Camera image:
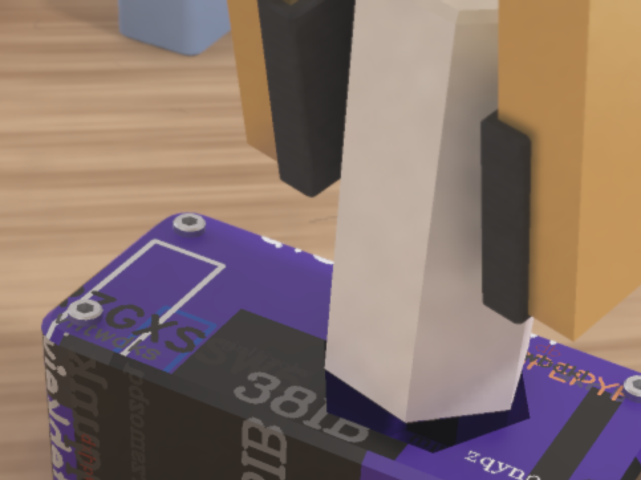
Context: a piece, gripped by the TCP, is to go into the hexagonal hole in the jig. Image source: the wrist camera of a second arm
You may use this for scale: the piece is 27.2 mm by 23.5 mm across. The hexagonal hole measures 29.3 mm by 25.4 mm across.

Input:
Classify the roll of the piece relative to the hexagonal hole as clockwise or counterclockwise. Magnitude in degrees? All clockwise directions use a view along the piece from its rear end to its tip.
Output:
Clockwise, 16°
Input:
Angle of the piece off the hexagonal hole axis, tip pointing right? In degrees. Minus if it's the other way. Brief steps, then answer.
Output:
Tip at [427, 363]
30 mm back along its center line: [455, 157]
If it were straight, that would be at [450, 155]
The difference has a component of 5.1 px right
At about 8.7 px/mm, that's 5.1 / 8.7 = 0.6 mm
Its rear end leans asin(0.6 / 30) = 1° that way, so its tip points left
=> -1
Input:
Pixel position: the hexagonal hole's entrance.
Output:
[425, 379]
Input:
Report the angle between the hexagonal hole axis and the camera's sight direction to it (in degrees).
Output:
53°
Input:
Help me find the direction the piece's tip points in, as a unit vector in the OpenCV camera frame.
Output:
[-0.13, 0.73, 0.67]
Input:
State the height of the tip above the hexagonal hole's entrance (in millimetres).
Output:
1.8 mm
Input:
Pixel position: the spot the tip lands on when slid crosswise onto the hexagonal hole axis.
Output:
[426, 367]
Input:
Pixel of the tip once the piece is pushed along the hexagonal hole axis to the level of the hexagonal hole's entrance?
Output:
[426, 374]
